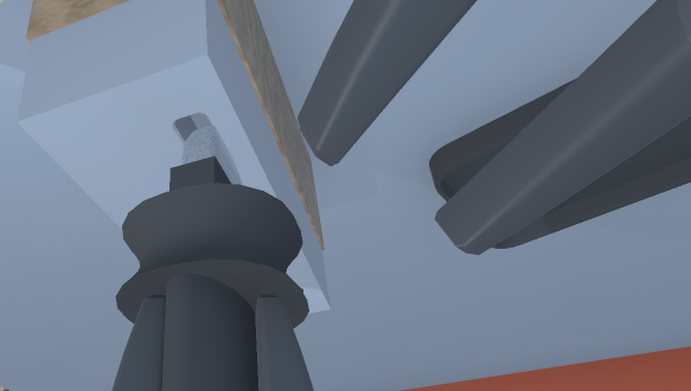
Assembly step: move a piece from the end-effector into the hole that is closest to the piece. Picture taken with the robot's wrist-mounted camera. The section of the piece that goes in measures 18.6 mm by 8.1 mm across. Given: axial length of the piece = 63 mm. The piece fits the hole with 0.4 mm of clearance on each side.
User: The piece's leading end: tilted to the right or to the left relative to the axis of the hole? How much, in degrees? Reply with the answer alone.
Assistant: right, 1.7 degrees
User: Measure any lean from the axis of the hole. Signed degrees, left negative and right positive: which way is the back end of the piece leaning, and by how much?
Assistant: -1.7°
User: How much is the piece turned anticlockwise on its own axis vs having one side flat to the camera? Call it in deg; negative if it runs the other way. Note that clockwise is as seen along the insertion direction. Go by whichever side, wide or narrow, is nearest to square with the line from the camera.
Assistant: 22.1
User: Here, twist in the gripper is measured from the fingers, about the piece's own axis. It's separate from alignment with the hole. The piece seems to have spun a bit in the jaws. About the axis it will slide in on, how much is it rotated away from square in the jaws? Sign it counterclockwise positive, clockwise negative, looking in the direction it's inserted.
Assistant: 22.3°
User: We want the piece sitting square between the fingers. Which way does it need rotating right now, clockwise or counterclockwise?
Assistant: It needs rotating clockwise, by 22.3°.
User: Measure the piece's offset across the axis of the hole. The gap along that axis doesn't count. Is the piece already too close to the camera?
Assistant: Yes
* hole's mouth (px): (202, 142)
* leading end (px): (213, 146)
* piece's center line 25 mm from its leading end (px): (213, 238)
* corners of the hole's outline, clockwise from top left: (171, 122), (203, 112), (230, 159), (200, 168)
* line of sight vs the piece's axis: 47.8 degrees
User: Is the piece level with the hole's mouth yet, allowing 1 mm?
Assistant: no
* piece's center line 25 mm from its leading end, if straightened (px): (217, 237)
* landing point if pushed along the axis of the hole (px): (211, 93)
